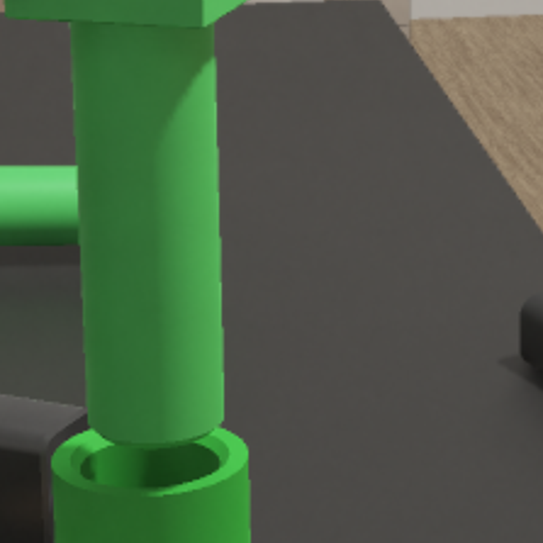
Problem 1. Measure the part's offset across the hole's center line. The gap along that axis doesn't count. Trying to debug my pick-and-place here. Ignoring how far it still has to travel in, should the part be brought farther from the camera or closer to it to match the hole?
Farther
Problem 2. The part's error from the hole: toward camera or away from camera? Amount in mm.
Toward camera, 6.0 mm.
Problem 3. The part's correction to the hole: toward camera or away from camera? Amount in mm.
Away from camera, 6.0 mm.
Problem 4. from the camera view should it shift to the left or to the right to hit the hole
to the left
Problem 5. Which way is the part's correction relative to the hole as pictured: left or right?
Left
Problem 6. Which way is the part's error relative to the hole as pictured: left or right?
Right
